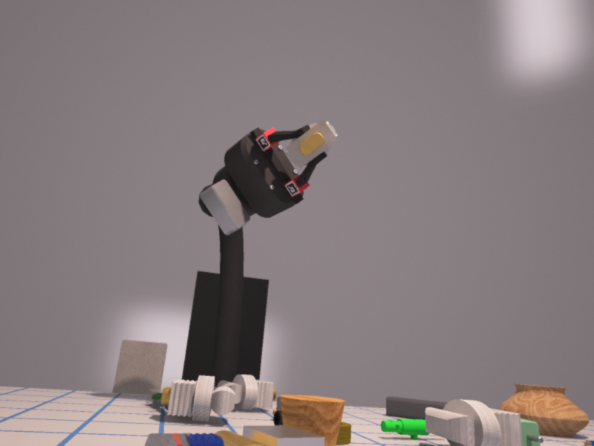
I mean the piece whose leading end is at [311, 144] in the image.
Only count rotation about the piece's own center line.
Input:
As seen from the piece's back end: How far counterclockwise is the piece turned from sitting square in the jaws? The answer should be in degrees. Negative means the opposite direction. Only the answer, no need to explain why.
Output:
-4
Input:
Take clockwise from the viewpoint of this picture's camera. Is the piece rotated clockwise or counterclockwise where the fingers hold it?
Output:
Counterclockwise
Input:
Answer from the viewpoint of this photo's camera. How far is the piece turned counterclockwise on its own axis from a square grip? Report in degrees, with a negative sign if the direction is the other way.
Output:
4
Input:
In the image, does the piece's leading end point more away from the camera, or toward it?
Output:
Toward
